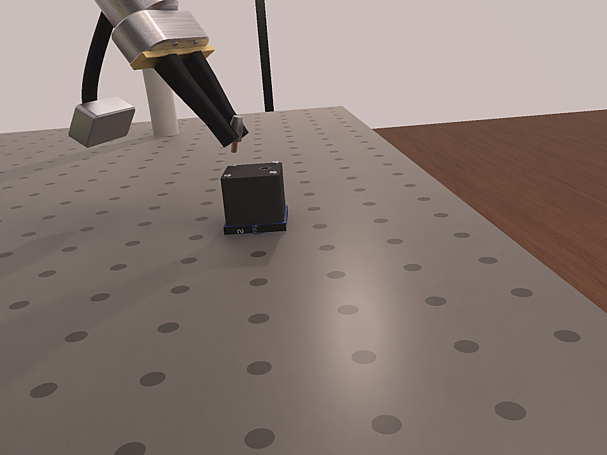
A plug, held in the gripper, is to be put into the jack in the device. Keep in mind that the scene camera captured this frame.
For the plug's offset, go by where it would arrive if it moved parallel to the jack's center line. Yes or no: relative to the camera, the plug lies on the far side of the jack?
Yes
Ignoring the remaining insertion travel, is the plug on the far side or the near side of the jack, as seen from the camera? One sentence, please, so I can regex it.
It is on the far side.
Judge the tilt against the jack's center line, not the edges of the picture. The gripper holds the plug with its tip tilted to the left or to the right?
The tip is tilted to the left.
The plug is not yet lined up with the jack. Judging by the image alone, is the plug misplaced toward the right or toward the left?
Toward the left
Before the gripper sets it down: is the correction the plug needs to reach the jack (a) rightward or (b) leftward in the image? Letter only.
a
